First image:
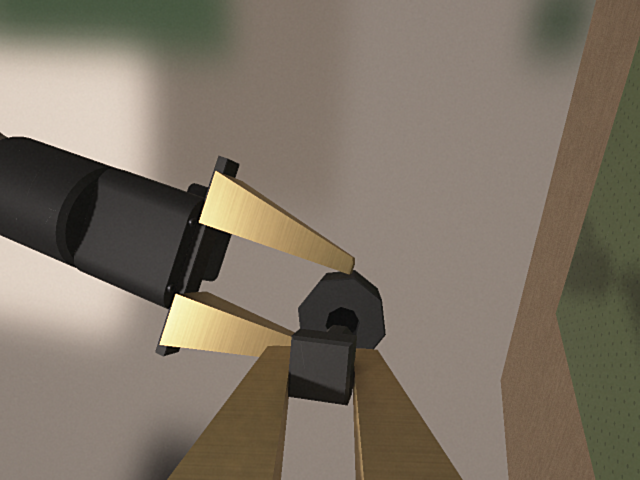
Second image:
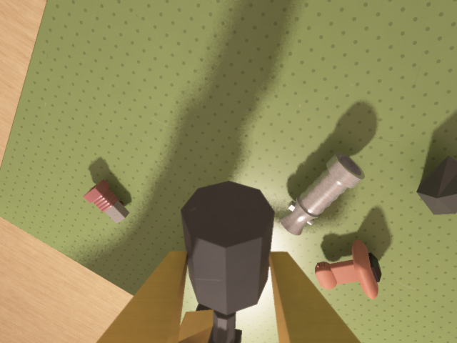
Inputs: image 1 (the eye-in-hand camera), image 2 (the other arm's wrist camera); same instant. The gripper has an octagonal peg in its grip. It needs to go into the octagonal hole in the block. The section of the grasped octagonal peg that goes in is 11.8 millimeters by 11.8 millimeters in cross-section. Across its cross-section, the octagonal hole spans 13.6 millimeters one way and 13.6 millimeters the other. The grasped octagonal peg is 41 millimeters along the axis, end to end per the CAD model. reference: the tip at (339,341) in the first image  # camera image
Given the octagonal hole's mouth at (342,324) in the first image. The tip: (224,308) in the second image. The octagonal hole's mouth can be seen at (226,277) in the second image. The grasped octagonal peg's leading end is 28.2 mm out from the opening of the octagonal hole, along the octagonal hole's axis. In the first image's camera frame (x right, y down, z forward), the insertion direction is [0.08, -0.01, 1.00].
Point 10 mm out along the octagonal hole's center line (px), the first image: (341,328)
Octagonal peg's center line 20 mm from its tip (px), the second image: (224,331)
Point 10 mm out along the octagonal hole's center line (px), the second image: (227,289)
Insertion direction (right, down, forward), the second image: [-0.01, -0.79, -0.62]
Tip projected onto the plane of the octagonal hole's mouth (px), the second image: (224,277)
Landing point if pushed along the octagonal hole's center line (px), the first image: (341,327)

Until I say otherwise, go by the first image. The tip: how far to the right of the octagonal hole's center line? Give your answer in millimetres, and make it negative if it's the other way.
0

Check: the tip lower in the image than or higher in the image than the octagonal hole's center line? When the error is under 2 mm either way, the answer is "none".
none

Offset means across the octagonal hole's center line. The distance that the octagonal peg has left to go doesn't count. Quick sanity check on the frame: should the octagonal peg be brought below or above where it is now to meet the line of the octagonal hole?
Above

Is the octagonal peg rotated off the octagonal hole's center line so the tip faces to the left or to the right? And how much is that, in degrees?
6° right

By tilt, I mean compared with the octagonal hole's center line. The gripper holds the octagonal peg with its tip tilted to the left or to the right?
The tip is tilted to the right.

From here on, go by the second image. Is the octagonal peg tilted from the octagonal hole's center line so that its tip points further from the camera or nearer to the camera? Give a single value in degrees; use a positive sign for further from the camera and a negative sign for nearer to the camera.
6
